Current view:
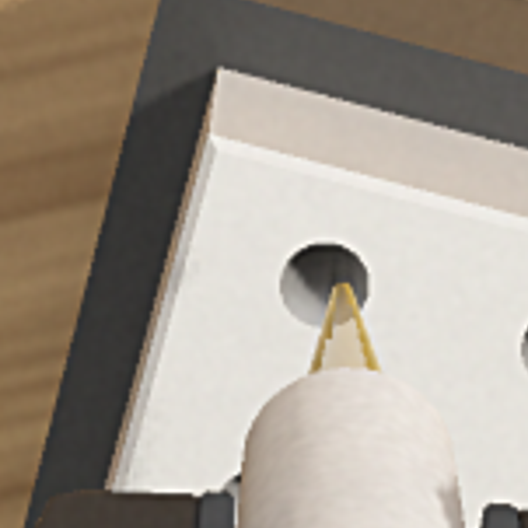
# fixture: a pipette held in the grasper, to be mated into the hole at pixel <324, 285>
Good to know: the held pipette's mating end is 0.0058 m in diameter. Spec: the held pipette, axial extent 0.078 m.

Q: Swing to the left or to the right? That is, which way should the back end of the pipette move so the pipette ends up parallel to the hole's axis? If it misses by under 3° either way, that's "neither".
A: neither
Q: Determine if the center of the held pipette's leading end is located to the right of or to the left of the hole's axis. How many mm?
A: 1 mm right
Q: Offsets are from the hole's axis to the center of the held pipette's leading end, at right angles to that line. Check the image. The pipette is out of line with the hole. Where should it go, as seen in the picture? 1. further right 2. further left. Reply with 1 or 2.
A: 2
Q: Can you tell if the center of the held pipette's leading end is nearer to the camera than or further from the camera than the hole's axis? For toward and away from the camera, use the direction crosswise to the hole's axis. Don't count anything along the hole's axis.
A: nearer
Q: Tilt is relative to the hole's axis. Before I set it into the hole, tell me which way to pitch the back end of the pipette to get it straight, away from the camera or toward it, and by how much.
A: Toward the camera by 4°
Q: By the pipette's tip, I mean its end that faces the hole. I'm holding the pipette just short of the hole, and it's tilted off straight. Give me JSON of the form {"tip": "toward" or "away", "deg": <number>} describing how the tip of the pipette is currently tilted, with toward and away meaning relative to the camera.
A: {"tip": "toward", "deg": 4}
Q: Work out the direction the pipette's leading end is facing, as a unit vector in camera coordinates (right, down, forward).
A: [0.04, -0.32, 0.95]
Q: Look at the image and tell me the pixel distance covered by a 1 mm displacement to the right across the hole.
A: 14.4
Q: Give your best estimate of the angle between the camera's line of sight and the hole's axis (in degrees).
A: 18
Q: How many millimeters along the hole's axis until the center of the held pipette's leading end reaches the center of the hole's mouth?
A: 21 mm
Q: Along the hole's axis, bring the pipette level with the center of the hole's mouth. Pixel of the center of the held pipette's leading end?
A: (330, 194)
